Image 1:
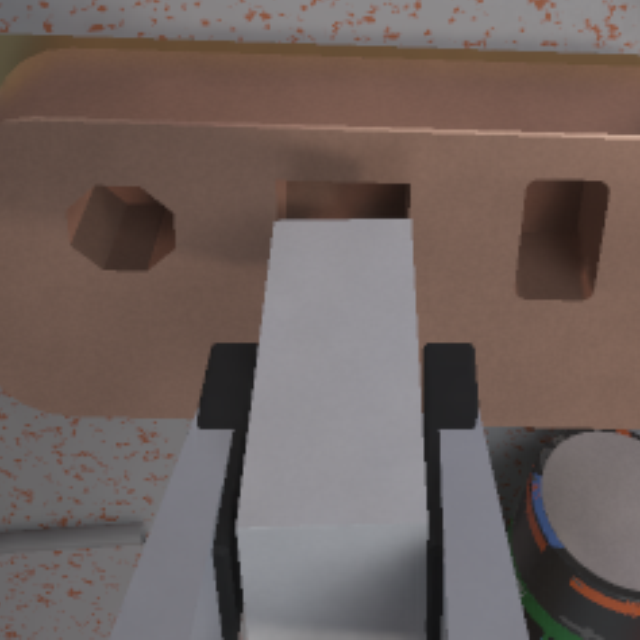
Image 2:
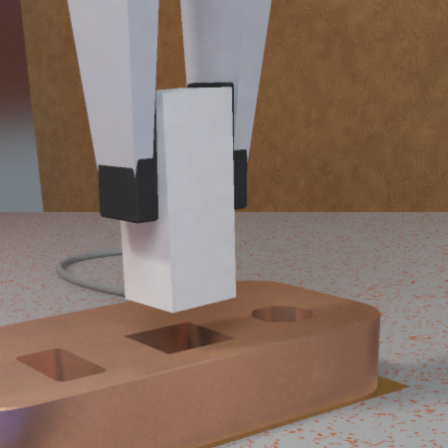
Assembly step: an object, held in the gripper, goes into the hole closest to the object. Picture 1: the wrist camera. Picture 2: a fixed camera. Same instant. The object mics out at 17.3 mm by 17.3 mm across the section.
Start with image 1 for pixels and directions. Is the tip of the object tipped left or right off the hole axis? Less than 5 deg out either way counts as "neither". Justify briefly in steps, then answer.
Tip at [344, 272]
30 mm back along its center line: [338, 467]
If it were straight, that would be at [332, 467]
The difference has a component of 5.7 px right
At about 9.55 px/mm, that's 5.7 / 9.55 = 0.6 mm
Its rear end leans asin(0.6 / 30) = 1° that way, so its tip points left
=> neither
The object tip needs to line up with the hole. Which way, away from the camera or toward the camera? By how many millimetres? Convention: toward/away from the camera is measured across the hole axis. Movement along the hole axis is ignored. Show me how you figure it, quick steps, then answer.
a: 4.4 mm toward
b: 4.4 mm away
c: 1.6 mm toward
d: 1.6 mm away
Image 1: tip at [344, 272], hole at [342, 235]
Image 2: tip at [180, 297], hole at [179, 337]
Let g be the gap along the axis, d the offset away from image 1's camera, and s the offset to the right in image 1
s ≈ 0.6 mm
In image 1 it looks 4.7 mm out along the axis: 0.63 g + 0.77 d = 4.7
In image 2 it looks 8.6 mm out along the axis: 0.96 g + 0.24 d - 0.15 s = 8.6
Solving: g = 9.5 mm, d = -1.6 mm
=> d
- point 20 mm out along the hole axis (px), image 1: [335, 342]
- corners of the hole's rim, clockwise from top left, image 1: [275, 179], [411, 183], [405, 288], [277, 284]
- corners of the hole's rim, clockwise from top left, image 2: [123, 335], [188, 321], [236, 338], [168, 354]
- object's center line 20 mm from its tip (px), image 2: [176, 206]
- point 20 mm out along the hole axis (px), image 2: [176, 248]
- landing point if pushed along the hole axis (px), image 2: [181, 339]
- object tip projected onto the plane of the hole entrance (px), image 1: [347, 226]
